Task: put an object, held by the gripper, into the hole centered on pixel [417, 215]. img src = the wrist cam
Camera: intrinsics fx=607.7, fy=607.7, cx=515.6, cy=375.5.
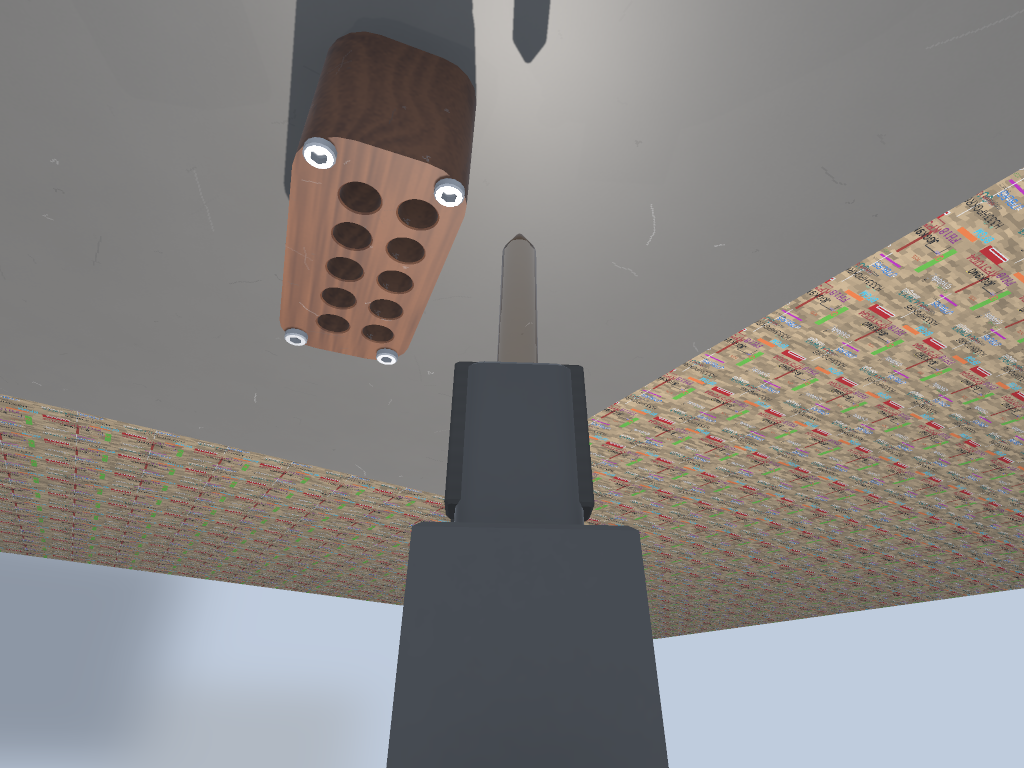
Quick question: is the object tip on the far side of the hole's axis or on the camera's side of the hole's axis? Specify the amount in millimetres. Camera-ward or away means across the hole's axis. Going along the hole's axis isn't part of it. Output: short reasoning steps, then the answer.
Tip at [519, 237], hole at [417, 215]
Gap along the axis ≈ 1.5 mm
Pushed straight in, it lands at [519, 232]
Its miss has a component of 5.8 px away from the camera
Scale that way ≈ 2.95 px/mm
Offset = 5.8 / 2.95 = 2.0 mm
=> Far side, 2.0 mm

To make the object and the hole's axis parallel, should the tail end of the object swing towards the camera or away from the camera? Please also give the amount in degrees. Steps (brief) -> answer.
If it were straight, the object would be seen about 47° from end-on
It's seen about 32° from end-on
Its tail end leans 47 - 32 = 15° towards the camera, so its tip points away from the camera
=> Away, 15°

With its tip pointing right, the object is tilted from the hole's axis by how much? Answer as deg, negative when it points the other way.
+1
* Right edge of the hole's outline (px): [437, 217]
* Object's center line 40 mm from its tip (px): [517, 347]
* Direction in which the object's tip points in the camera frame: [0.01, -0.71, 0.70]
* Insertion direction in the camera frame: [0.03, -0.86, 0.51]
